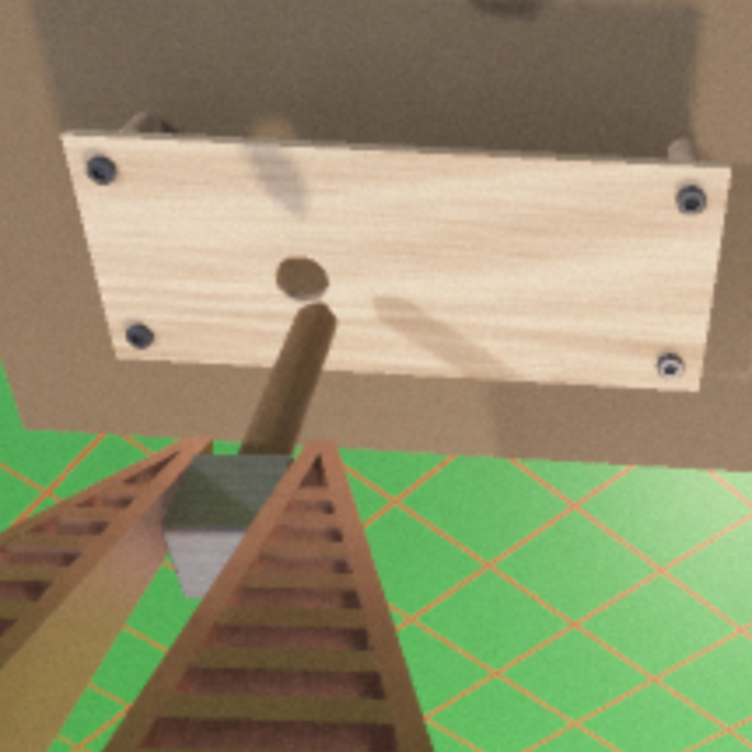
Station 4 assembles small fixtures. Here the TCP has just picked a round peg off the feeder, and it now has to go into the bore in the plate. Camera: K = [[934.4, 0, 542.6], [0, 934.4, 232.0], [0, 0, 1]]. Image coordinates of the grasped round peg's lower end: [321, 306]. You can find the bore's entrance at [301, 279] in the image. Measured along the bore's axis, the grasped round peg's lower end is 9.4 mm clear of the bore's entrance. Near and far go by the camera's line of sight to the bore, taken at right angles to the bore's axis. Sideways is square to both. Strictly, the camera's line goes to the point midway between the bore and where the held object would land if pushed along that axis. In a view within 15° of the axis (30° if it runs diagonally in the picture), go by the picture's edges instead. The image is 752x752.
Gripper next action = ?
Tilt the round peg's back end 2 deg to the left, pivoting on its tip. Shift the round peg 0.0047 m to the left and 0.0040 m further from the camera. Then slide it straight in.
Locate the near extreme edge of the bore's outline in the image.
[310, 260]
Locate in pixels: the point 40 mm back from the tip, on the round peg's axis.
[246, 503]
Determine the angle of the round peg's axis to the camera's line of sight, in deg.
39 deg
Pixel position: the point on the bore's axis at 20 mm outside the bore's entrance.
[264, 353]
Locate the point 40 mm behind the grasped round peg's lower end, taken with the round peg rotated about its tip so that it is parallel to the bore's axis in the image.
[236, 497]
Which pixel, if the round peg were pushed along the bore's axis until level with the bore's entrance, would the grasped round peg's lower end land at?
[336, 274]
